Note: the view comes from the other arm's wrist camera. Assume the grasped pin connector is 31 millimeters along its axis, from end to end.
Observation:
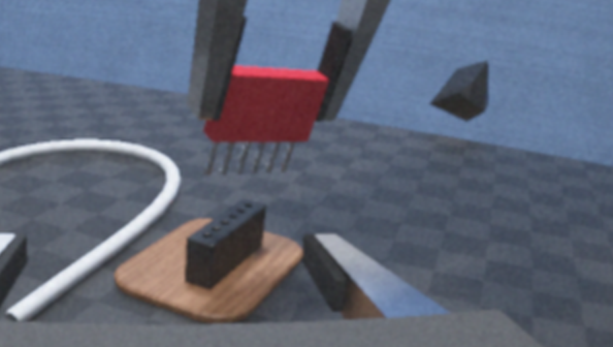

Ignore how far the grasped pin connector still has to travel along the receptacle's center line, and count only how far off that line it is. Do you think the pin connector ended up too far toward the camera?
No

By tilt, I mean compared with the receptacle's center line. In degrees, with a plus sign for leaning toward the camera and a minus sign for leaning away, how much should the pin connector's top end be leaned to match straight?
-7.4°

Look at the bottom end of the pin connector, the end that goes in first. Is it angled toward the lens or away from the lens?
away

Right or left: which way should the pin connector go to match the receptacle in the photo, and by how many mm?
Left, 3.9 mm

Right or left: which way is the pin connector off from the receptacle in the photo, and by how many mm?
Right, 3.9 mm

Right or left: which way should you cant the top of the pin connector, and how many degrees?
Left, 11.8 degrees

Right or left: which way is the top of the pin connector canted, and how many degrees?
Right, 11.8 degrees

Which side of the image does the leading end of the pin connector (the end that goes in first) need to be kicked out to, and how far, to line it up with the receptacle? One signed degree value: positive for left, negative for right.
-11.8°

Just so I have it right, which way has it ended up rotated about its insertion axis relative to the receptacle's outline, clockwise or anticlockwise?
Clockwise

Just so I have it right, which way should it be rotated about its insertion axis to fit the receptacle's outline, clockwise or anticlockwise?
Anticlockwise
